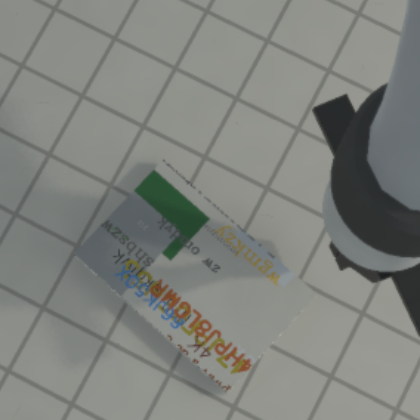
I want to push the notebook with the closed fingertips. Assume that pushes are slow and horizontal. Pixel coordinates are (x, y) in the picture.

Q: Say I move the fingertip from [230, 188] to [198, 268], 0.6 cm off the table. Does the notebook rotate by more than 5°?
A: No.
